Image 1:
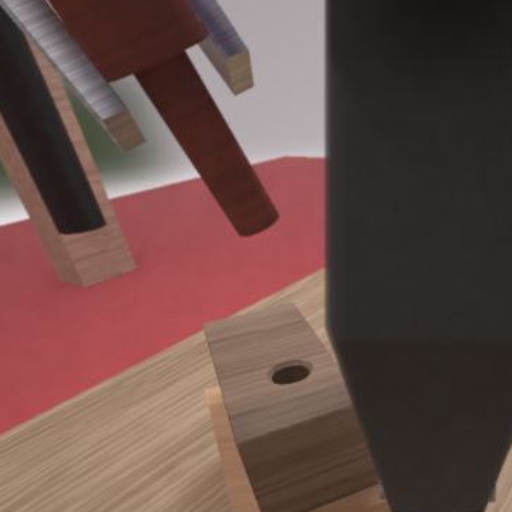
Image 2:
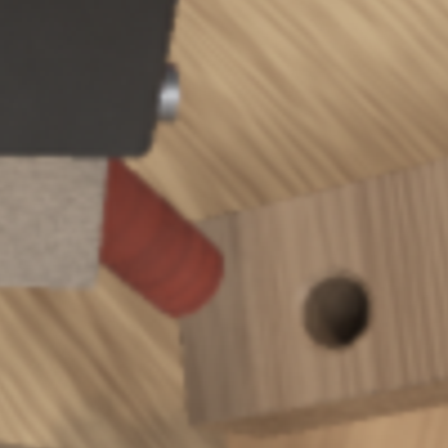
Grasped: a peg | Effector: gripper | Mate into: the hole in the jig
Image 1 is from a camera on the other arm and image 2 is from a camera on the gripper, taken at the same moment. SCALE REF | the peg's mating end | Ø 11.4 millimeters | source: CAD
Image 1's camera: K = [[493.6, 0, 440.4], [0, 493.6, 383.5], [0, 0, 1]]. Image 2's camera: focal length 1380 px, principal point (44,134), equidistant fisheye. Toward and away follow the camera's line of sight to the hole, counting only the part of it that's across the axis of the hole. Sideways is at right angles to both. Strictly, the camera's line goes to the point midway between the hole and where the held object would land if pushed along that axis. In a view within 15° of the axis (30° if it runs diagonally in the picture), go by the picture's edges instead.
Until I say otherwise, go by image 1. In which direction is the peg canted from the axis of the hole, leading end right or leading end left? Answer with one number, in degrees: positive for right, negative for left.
+18
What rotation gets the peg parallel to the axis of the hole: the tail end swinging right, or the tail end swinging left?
right
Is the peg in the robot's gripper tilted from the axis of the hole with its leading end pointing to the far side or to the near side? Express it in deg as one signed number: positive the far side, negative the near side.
+6
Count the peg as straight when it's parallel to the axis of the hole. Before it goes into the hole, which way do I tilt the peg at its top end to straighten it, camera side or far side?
Far side
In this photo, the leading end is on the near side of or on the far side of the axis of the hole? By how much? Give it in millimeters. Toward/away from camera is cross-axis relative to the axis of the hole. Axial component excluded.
near side, 3.0 mm
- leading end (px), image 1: (258,224)
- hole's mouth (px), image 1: (290,371)
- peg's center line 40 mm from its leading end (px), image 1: (147,42)
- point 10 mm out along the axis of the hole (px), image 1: (282,342)
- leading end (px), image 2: (186,277)
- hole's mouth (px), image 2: (332,311)
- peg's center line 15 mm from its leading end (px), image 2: (123,223)
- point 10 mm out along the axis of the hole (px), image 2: (308,302)
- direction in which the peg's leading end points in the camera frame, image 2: [0.59, 0.52, 0.62]
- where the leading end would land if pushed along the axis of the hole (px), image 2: (315,323)
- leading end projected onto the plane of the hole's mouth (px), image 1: (297,375)
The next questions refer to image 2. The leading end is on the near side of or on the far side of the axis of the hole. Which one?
far side
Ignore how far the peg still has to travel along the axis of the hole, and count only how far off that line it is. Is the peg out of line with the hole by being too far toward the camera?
No
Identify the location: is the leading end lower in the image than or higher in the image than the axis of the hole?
lower
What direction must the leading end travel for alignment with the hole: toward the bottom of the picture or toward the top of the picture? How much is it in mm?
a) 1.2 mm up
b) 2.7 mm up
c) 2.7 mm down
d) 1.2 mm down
b
